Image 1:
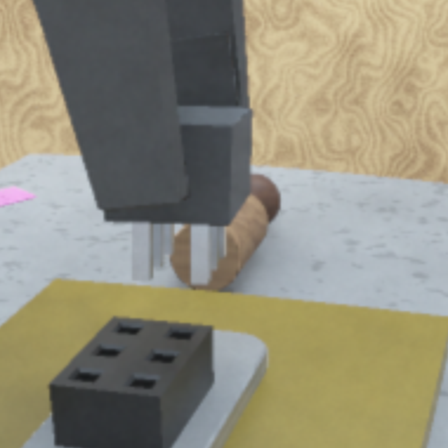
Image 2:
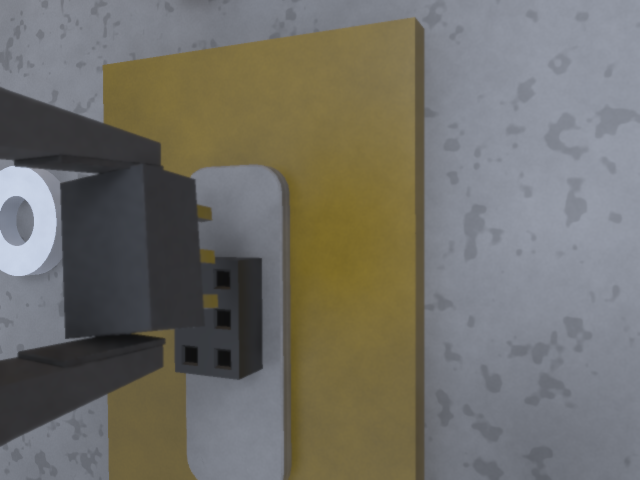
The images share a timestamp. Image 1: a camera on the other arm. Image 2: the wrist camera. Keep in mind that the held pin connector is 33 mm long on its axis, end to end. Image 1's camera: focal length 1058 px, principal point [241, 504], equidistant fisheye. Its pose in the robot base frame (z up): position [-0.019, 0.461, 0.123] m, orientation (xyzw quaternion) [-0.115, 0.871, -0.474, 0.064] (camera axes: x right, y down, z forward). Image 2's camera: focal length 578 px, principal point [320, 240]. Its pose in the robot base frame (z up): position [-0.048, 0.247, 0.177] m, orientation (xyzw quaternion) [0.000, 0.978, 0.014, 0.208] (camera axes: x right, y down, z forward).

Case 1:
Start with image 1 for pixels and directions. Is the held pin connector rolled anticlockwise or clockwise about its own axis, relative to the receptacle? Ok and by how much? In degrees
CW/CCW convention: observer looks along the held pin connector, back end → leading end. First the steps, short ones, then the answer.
Across its leading end, its midline runs from [146, 265] to [217, 268]
Matched to the receptacle, that would run from [147, 263] to [216, 269]
So it's rolled about 8° anticlockwise
Final answer: 8° anticlockwise
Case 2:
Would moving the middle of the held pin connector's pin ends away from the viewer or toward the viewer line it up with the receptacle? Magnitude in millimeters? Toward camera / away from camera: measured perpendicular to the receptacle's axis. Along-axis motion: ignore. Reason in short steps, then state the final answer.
Image 1: leading end at [181, 266], receptacle at [134, 353]
Image 2: leading end at [191, 260], receptacle at [205, 317]
Let g be the gap along the axis, d the offset away from image 1's camera, and s the offset to the right in image 1
s ≈ 10.6 mm
In image 1 it looks 18.2 mm out along the axis: 0.91 g + 0.41 d - 0.01 s = 18.2
In image 2 it looks -16.4 mm across the axis (down is positive): -1.0 d - 0.08 s = -16.4
Solving: g = 13.1 mm, d = 15.6 mm
Final answer: 15.6 mm toward
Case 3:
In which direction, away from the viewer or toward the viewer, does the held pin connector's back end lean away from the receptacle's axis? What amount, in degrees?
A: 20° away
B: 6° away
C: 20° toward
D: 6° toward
B
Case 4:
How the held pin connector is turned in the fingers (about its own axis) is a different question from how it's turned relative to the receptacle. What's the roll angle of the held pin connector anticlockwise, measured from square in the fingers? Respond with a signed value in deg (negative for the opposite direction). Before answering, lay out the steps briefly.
Across its leading end, its midline runs from [146, 265] to [217, 268]
Square in the fingers, that would run from [147, 263] to [216, 269]
So it's rolled about 8° anticlockwise
Final answer: +8
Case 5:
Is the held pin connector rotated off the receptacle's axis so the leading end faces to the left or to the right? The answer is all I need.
left
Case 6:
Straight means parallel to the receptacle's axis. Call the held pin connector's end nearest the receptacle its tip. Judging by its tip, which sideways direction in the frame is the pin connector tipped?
Left
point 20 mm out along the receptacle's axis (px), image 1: [130, 262]
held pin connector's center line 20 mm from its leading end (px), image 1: [182, 175]
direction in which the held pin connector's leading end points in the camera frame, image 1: [-0.03, 0.89, 0.45]
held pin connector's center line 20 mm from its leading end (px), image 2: [142, 256]
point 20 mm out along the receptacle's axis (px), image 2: [162, 328]
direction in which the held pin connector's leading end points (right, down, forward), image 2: [0.40, 0.09, 0.91]
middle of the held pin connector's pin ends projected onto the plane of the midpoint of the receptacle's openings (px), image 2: [217, 257]
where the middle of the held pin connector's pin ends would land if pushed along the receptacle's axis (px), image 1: [183, 321]
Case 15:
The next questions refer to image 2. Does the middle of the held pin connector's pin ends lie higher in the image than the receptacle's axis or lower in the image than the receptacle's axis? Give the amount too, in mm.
17.1 mm higher
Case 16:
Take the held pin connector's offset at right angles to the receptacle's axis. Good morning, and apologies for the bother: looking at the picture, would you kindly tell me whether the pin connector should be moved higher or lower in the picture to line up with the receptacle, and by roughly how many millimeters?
Lower, by 17.1 mm
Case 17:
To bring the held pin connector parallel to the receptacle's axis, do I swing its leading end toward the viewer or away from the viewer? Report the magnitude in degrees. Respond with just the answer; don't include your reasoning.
1° toward
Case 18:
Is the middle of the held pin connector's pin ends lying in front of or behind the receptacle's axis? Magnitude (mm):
8.0 mm in front
